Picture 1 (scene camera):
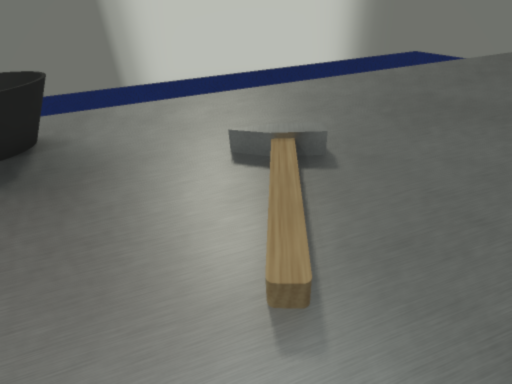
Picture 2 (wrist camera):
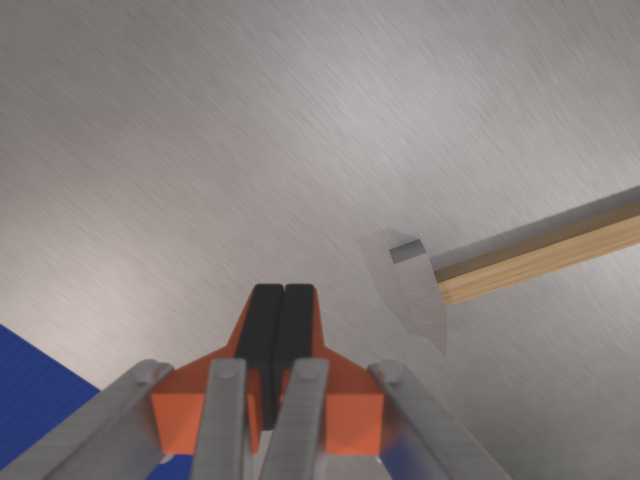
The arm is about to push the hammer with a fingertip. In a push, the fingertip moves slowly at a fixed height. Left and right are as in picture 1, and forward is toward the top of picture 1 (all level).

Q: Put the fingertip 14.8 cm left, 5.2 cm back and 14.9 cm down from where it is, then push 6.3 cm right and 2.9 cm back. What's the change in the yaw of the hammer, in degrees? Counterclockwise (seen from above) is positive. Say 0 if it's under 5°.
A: 47

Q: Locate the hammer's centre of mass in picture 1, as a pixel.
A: [285, 143]
